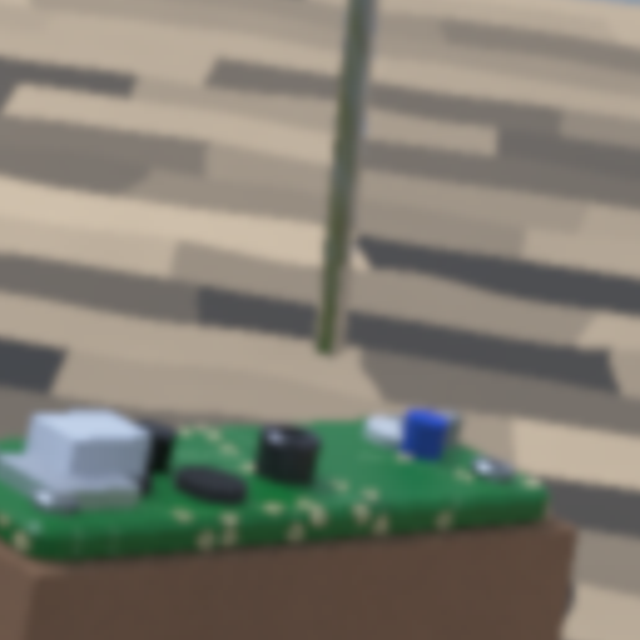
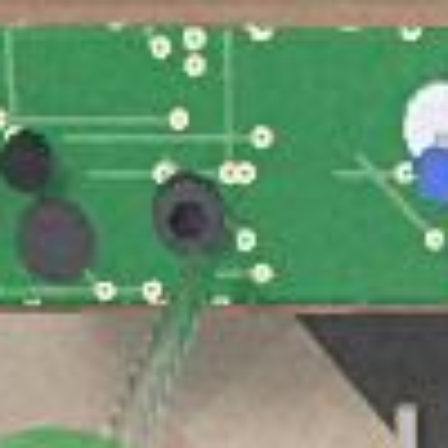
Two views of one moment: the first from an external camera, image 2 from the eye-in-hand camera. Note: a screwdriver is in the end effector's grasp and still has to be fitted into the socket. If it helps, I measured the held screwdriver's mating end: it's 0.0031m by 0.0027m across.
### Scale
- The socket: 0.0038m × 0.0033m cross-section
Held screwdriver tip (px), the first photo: (328, 352)
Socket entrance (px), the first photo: (292, 432)
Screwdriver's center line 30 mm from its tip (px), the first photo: (356, 66)
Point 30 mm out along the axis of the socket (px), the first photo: (351, 147)
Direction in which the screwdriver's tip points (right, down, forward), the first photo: [-0.07, 0.97, 0.24]
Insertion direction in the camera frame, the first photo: [-0.18, 0.97, 0.16]
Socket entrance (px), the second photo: (188, 220)
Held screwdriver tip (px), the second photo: (201, 268)
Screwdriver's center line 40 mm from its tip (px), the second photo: (134, 420)
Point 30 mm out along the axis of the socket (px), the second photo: (195, 318)
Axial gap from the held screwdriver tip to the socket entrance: 9.1 mm
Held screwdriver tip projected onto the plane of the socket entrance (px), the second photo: (199, 241)
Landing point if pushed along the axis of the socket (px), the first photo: (310, 437)

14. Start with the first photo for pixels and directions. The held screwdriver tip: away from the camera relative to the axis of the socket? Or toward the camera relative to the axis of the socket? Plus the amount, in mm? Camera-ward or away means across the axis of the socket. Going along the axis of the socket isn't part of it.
Toward, 0.6 mm

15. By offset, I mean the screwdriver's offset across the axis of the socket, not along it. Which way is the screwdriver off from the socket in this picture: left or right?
right

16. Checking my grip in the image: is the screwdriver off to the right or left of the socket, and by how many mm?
Right, 1.9 mm

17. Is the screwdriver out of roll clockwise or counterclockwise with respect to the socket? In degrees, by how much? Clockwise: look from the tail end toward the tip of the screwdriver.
Unclear from this view: somewhere between 21° clockwise and 9° counterclockwise. A closer look or another angle would help.

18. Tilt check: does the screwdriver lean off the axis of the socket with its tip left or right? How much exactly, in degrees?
Right, 6°

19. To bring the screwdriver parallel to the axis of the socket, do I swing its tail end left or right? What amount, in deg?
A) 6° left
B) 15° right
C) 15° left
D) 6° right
D

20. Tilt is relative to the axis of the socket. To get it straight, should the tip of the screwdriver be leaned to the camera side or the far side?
Lean it 6° to the camera side.

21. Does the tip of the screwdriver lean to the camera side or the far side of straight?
It leans to the far side, by 6°.

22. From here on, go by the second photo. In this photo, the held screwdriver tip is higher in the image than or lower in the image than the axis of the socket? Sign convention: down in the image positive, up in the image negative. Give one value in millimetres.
1.8

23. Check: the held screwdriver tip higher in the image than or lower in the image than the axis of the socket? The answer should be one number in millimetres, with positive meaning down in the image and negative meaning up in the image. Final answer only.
1.8

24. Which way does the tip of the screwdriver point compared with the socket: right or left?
Right

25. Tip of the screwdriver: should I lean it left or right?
Left.
